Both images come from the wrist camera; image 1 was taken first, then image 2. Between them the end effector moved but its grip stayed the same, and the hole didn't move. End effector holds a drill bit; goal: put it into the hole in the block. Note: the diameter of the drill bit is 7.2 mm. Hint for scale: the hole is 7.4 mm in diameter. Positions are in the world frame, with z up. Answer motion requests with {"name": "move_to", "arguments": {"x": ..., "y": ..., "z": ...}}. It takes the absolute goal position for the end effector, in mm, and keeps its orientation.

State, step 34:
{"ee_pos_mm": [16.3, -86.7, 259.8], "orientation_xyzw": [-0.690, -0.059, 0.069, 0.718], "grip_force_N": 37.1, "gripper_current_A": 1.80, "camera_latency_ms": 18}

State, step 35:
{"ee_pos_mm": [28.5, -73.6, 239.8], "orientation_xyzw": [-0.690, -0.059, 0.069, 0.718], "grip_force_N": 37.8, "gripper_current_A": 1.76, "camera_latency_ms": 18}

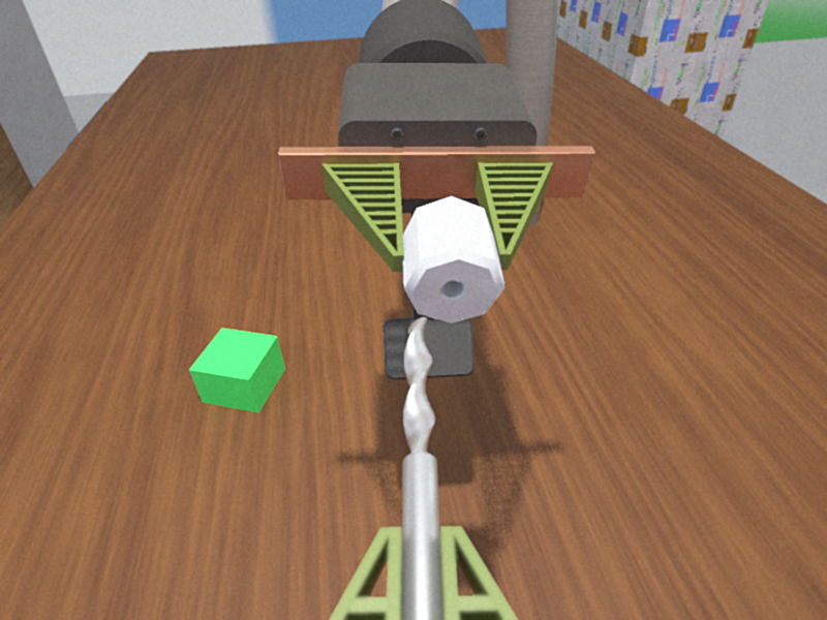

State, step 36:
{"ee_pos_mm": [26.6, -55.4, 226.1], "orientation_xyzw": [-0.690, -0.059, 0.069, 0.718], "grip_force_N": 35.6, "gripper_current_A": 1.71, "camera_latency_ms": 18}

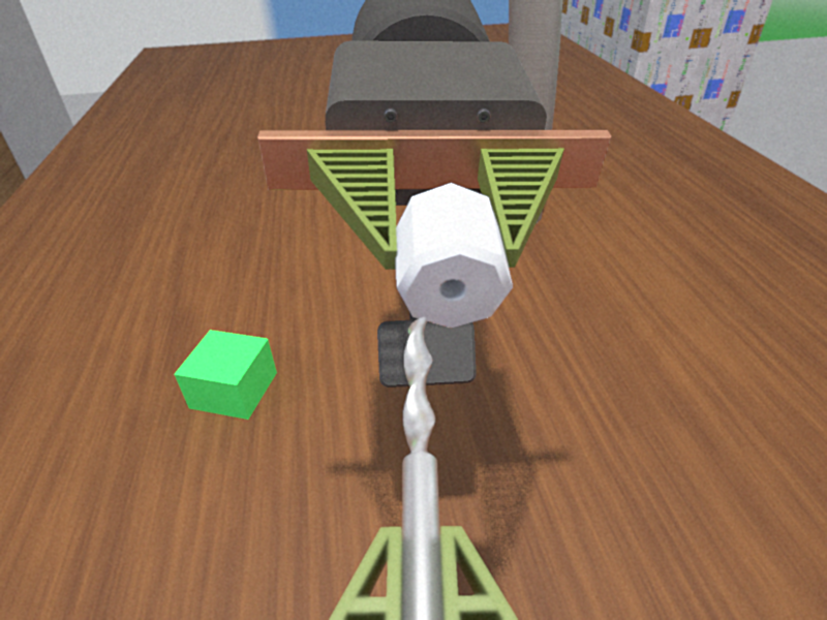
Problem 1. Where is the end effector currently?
[26.6, -55.4, 226.1]
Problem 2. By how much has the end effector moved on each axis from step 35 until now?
[-1.9, 18.2, -13.7]
